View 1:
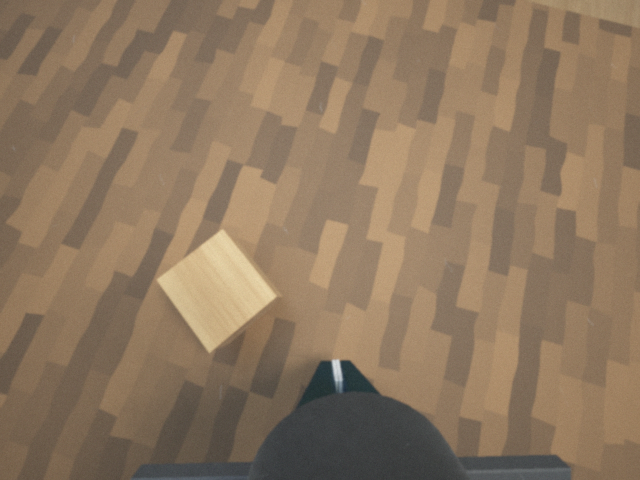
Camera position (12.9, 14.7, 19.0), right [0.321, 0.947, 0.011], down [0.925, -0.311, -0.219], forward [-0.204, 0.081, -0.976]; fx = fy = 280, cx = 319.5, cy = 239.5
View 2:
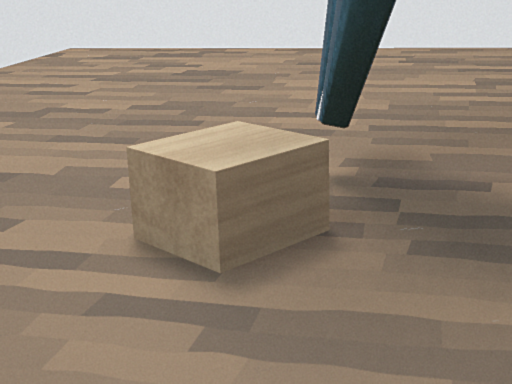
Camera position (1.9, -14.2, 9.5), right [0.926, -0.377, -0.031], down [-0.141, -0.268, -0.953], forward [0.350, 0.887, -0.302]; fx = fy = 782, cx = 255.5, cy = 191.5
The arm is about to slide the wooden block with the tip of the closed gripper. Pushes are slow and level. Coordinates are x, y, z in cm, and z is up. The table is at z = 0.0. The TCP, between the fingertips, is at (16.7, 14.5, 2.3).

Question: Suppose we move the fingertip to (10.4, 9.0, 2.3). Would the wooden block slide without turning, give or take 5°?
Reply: No.

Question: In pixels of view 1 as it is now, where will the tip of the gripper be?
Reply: (209, 293)

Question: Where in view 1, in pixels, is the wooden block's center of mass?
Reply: (225, 289)

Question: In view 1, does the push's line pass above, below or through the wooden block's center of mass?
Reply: Below it
